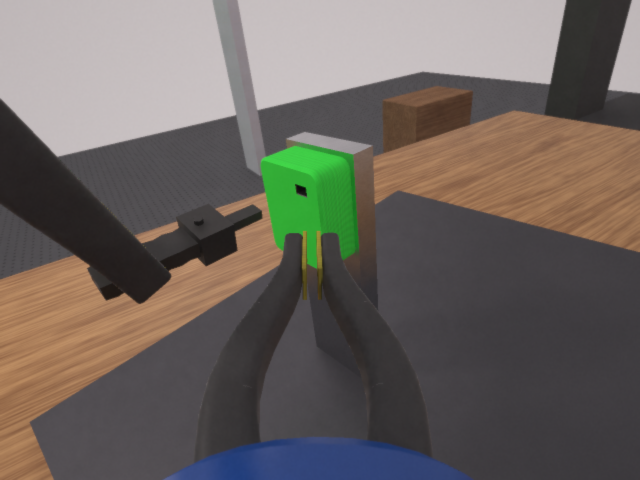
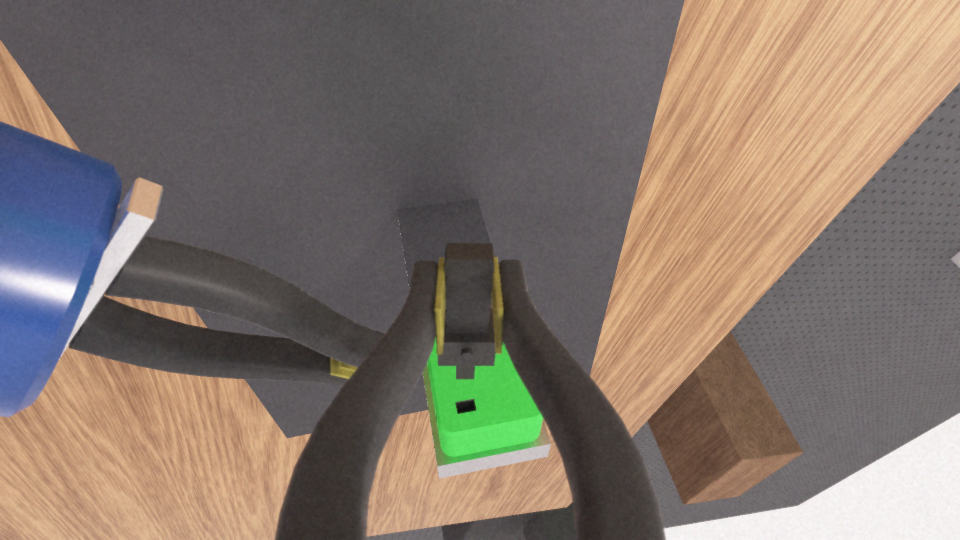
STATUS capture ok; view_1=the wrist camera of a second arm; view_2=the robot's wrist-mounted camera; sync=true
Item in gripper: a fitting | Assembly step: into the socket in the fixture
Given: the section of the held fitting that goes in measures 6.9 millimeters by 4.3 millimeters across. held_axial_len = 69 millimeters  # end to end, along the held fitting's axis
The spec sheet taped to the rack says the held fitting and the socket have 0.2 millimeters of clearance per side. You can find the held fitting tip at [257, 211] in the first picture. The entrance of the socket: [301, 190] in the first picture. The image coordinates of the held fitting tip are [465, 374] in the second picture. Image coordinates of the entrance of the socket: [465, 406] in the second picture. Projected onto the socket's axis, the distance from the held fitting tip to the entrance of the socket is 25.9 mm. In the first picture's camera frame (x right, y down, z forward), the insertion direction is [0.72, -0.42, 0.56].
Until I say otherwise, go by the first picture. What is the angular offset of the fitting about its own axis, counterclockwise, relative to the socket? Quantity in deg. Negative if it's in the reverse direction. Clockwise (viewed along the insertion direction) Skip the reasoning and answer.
-10
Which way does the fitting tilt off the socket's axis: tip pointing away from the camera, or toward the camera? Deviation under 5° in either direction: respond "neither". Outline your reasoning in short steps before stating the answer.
If it were straight, the fitting would be seen about 62° from end-on
It's seen about 64° from end-on
Its tail end leans 64 - 62 = 2° away from the camera, so its tip points toward the camera
Final answer: neither
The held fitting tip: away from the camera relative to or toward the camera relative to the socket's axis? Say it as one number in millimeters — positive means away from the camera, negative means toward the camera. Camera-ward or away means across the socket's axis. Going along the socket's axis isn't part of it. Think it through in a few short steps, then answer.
The first picture: tip at [257, 211], socket at [301, 190]
The second picture: tip at [465, 374], socket at [465, 406]
Let g be the gap along the axis, d the offset away from the first picture's camera, and s the offset downward in the first picture
s ≈ 0.0 mm
In the first picture it looks 21.2 mm out along the axis: 0.82 g + 0.57 d = 21.2
In the second picture it looks -0.1 mm across the axis (right is positive): 0.78 d - 0.63 s = -0.1
Solving: g = 25.9 mm, d = -0.1 mm
Final answer: -0.1
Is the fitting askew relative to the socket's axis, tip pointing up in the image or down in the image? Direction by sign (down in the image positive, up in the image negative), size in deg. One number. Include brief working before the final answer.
Tip at [257, 211]
50 mm back along its center line: [148, 260]
If it were straight, that would be at [150, 262]
The difference has a component of 2.4 px up in the image
At about 2.7 px/mm, that's 2.4 / 2.7 = 0.9 mm
Its tail end leans asin(0.9 / 50) = 1° that way, so its tip points down in the image
Final answer: 1
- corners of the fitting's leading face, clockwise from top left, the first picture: [253, 203], [262, 210], [262, 218], [253, 211]
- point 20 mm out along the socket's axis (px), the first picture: [268, 206]
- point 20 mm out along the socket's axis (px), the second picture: [465, 382]
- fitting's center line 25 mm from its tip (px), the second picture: [466, 337]
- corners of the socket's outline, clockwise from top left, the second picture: [456, 402], [473, 399], [475, 409], [458, 413]
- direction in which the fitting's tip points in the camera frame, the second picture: [-0.04, 0.65, 0.76]
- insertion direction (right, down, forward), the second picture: [-0.01, 0.65, 0.76]
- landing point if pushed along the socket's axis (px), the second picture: [465, 406]
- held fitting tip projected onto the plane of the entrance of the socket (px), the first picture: [301, 190]
